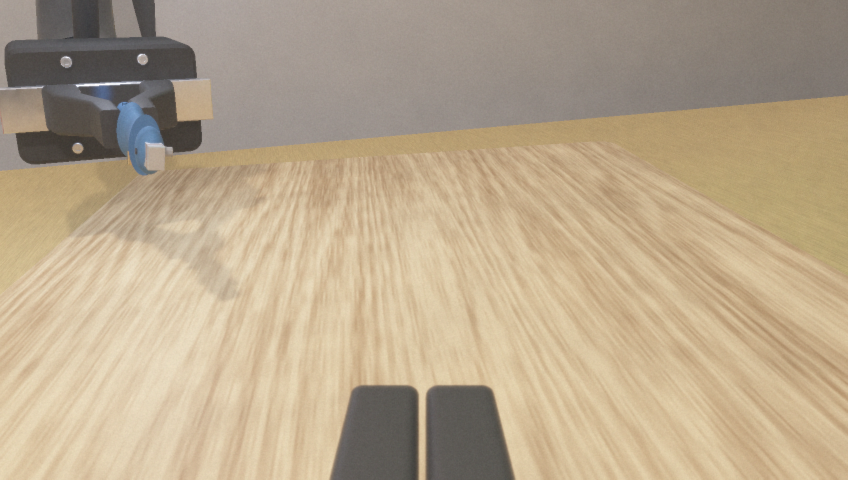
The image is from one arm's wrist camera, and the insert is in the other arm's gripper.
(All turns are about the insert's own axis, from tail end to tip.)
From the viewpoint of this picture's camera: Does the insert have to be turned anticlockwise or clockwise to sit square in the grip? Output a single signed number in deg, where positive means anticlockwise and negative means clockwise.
7
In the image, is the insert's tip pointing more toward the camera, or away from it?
toward
